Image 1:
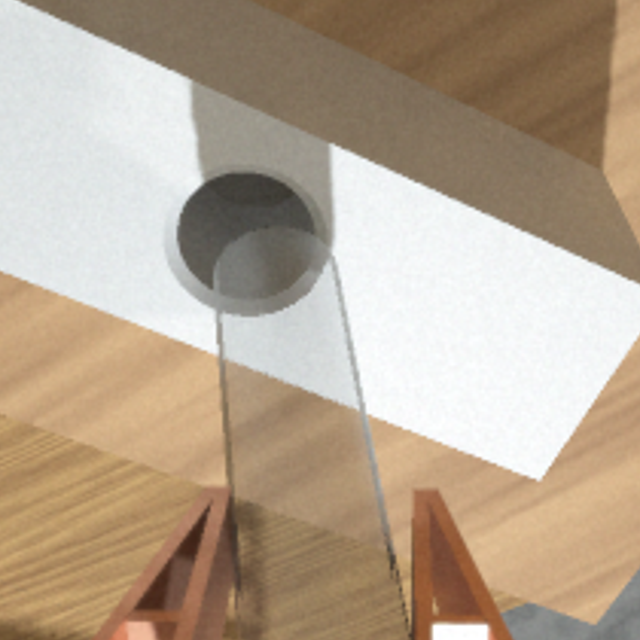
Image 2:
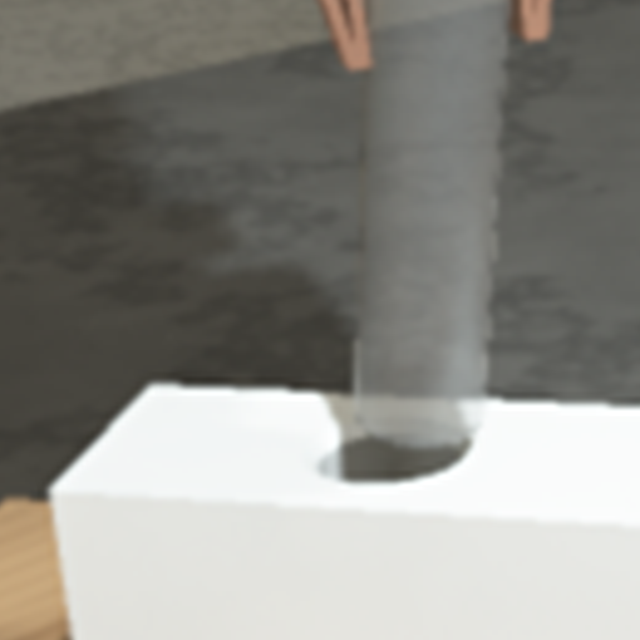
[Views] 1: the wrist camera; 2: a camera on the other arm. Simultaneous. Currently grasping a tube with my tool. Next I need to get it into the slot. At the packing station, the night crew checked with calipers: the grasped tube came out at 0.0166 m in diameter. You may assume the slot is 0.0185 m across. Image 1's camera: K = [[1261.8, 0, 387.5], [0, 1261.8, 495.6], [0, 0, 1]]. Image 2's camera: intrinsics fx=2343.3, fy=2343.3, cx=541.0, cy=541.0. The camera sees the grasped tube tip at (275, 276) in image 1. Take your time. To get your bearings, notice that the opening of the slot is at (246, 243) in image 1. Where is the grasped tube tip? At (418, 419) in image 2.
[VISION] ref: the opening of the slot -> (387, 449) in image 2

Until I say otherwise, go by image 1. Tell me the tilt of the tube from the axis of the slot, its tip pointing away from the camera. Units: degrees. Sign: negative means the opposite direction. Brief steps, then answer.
Tip at (275, 276)
50 mm back along its center line: (312, 548)
If it were straight, that would be at (266, 503)
The difference has a component of 45.8 px farther from the camera
At about 7.85 px/mm, that's 45.8 / 7.85 = 5.8 mm
Its rear end leans asin(5.8 / 50) = 7° that way, so its tip points closer to the camera
=> -7
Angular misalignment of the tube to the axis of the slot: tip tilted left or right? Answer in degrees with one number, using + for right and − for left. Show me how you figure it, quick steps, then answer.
Tip at (275, 276)
50 mm back along its center line: (312, 548)
If it were straight, that would be at (266, 503)
The difference has a component of 49.5 px right
At about 9.92 px/mm, that's 49.5 / 9.92 = 5.0 mm
Its rear end leans asin(5.0 / 50) = 6° that way, so its tip points left
=> -6
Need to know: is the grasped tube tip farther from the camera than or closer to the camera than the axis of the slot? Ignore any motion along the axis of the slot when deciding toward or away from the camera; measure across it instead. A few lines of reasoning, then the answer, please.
Image 1: tip at (275, 276), slot at (246, 243)
Image 2: tip at (418, 419), slot at (387, 449)
Let g be the gap along the axis, d the offset away from image 1's camera, and s the offset to the right in image 1
s ≈ 4.2 mm
In image 1 it looks 3.8 mm out along the axis: 0.42 g + 0.91 d - 0.03 s = 3.8
In image 2 it looks 3.5 mm out along the axis: 0.92 g - 0.4 d + 0.01 s = 3.5
Solving: g = 4.7 mm, d = 2.1 mm
=> Farther
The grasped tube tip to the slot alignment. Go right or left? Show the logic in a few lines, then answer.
Tip at (275, 276), slot at (246, 243)
Gap along the axis ≈ 4.7 mm
Pushed straight in, it lands at (276, 260)
Its miss has a component of 31.4 px right
Scale that way ≈ 7.54 px/mm
Offset = 31.4 / 7.54 = 4.2 mm
=> Left
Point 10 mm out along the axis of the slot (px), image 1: (243, 277)
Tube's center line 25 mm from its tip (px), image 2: (426, 240)
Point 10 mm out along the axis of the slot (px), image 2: (381, 377)
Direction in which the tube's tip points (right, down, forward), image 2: [-0.07, 0.85, 0.53]
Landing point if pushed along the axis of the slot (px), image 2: (421, 453)
